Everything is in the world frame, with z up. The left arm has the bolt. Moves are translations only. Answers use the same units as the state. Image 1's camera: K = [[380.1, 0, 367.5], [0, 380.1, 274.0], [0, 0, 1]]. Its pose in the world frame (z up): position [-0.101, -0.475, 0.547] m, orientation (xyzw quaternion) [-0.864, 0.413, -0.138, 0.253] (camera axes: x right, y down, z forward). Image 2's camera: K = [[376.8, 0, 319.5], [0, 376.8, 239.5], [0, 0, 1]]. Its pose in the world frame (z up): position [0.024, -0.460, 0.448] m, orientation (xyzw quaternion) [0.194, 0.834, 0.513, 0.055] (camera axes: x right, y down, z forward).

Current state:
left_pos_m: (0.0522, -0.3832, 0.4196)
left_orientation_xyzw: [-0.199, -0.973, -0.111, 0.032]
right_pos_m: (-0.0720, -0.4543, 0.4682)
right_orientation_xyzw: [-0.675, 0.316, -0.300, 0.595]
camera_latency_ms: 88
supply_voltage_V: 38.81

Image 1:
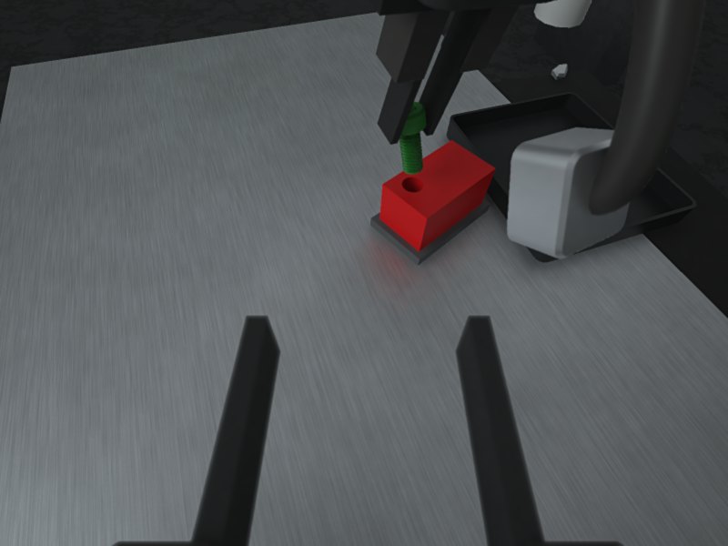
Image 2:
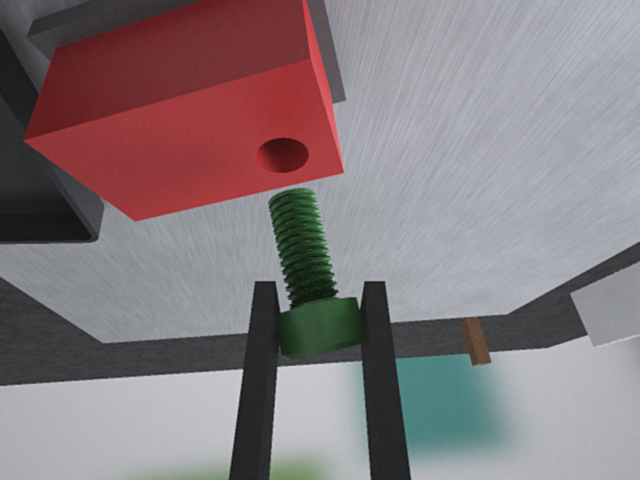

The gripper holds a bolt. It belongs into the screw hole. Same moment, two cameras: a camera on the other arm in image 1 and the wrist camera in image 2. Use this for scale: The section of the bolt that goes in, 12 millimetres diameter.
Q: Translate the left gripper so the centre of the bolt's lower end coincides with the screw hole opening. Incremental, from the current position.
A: (0.0012, -0.0007, -0.0128)
